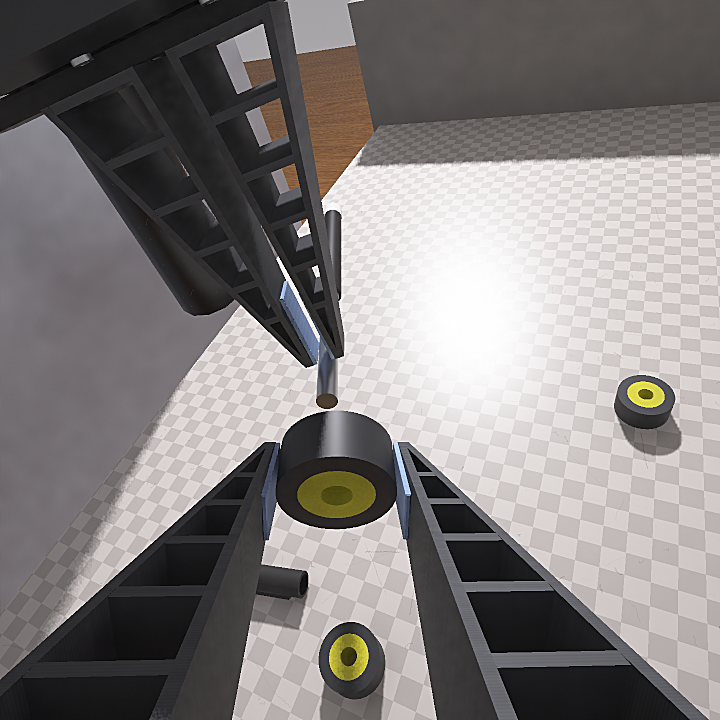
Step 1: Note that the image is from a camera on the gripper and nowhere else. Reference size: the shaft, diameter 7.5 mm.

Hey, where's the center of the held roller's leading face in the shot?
[337, 447]
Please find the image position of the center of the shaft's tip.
[326, 401]
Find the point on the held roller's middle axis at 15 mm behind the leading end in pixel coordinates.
[336, 488]
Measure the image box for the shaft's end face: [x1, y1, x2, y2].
[315, 393, 338, 409]
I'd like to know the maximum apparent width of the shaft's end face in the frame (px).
22 px
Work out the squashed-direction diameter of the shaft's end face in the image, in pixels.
16 px
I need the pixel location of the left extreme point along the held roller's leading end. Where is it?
[281, 447]
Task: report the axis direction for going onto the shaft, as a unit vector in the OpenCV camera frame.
[-0.03, -0.63, 0.77]
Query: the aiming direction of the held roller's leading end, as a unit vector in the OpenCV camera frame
[-0.03, -0.63, 0.77]
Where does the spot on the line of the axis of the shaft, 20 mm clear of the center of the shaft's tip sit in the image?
[325, 447]
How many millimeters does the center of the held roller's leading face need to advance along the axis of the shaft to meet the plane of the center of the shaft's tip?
19.3 mm
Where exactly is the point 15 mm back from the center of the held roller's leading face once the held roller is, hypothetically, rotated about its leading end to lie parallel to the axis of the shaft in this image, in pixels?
[336, 488]
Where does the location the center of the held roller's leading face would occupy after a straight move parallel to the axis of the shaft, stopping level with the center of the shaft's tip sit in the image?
[337, 403]
